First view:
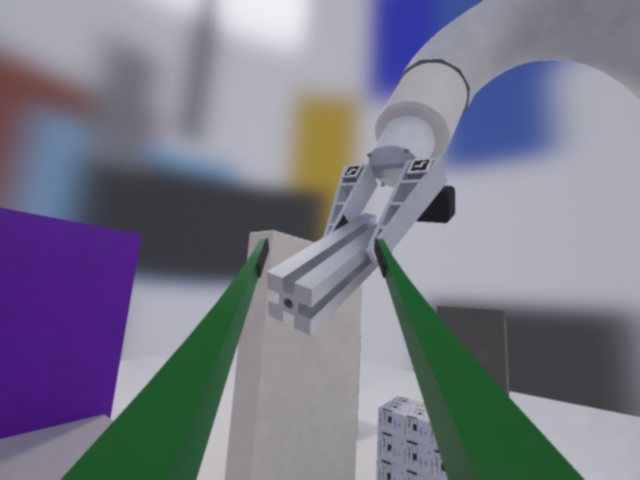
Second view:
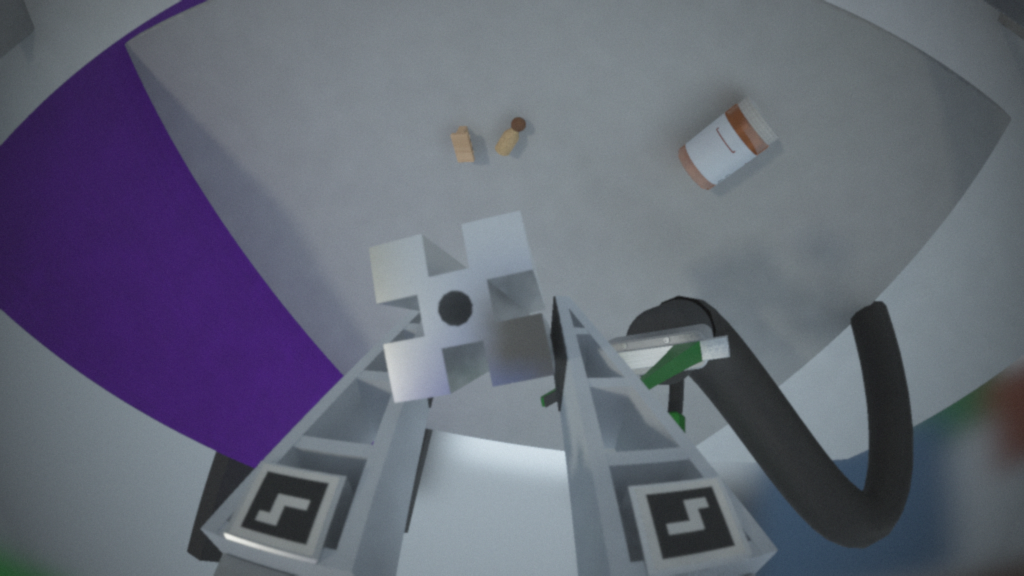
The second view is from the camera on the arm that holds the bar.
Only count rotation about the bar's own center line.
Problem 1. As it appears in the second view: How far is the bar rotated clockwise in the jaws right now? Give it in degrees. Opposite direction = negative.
-13
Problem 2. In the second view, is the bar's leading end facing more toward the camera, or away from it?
Away
